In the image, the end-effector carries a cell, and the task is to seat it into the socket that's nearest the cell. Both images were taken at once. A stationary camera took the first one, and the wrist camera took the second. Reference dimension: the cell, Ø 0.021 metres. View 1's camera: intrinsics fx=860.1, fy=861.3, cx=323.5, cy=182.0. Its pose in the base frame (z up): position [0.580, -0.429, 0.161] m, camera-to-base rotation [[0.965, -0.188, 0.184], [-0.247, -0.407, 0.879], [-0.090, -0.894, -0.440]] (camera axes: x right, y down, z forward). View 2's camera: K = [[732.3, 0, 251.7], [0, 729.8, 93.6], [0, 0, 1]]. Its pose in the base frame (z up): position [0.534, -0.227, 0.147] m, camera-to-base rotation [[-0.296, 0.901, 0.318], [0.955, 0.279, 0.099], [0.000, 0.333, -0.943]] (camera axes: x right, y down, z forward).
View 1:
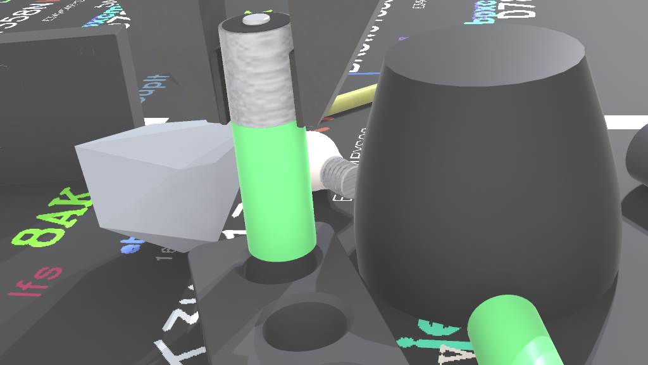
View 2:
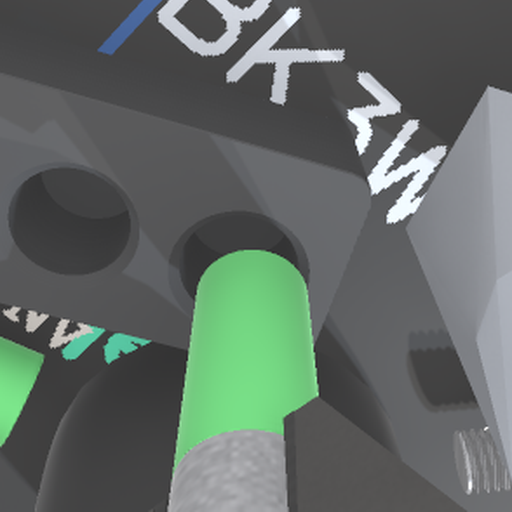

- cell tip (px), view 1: (282, 244)
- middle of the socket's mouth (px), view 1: (278, 259)
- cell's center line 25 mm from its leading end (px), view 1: (274, 171)
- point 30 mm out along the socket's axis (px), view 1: (267, 170)
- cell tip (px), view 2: (252, 296)
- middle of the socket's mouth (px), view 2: (238, 273)
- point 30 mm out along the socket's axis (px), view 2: (235, 384)
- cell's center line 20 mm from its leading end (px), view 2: (251, 369)
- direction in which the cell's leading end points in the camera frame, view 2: [0.01, -0.34, 0.94]
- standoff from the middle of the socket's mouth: 2.9 mm
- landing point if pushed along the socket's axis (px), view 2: (252, 287)
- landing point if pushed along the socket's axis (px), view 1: (283, 252)

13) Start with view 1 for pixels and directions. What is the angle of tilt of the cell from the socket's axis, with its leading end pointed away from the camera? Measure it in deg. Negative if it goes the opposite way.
0

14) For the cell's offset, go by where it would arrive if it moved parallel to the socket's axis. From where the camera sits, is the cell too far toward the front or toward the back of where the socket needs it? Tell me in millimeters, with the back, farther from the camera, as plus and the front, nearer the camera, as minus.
+3.7 mm
